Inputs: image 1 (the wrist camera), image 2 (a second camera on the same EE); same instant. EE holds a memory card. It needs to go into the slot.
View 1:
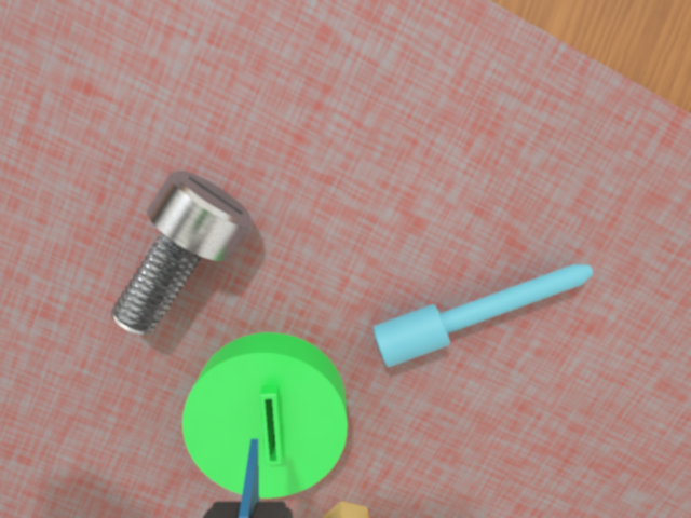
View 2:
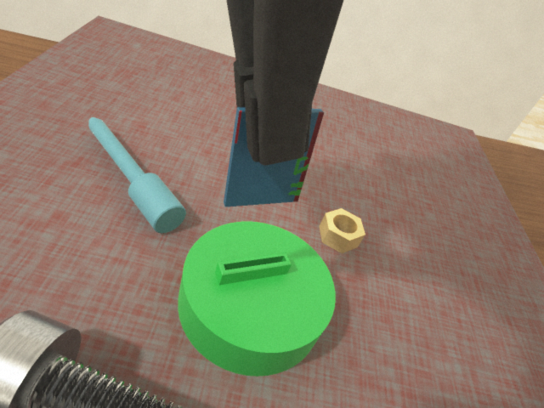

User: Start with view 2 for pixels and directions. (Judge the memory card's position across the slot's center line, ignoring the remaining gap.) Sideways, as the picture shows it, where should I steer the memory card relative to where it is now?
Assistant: Further right
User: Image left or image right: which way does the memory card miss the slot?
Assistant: Image left
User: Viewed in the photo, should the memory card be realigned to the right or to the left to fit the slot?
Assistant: Right
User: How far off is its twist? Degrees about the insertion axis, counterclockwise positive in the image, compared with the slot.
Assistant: -3
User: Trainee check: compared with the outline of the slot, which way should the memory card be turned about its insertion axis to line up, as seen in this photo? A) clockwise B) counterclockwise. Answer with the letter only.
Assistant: B
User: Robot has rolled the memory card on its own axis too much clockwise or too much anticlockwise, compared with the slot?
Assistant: clockwise
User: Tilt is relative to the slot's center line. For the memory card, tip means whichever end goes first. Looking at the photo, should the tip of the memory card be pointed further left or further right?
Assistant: It should be pointed further left.
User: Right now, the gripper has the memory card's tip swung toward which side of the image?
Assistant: Right
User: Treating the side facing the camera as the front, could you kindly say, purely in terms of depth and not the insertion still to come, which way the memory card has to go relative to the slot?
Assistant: Toward the back
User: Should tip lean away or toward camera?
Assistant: away
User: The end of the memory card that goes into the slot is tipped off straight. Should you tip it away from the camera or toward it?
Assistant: away
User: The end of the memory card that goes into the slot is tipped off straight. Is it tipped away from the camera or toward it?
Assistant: toward
